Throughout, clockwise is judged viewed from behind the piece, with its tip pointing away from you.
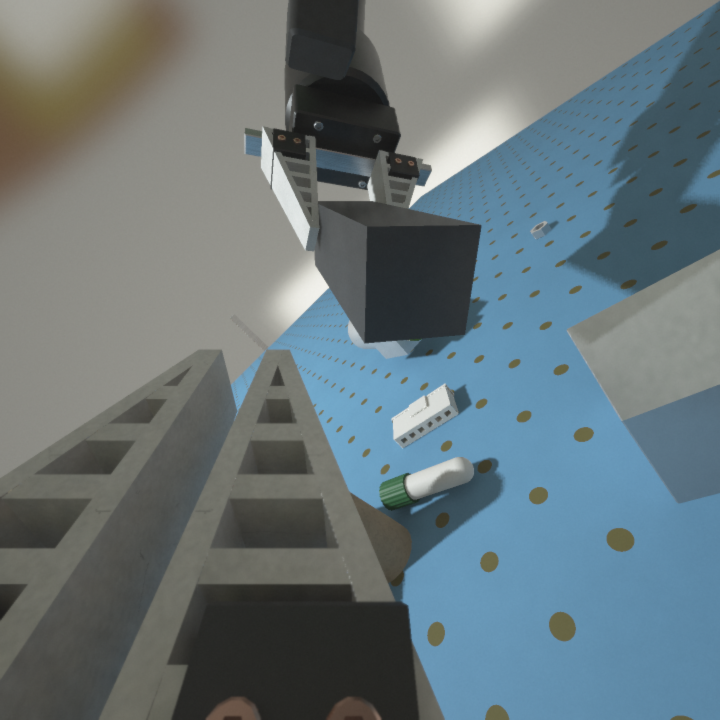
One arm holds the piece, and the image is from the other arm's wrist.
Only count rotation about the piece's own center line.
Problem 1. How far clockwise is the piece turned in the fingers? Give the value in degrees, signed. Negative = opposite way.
+8

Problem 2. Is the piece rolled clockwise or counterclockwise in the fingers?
clockwise
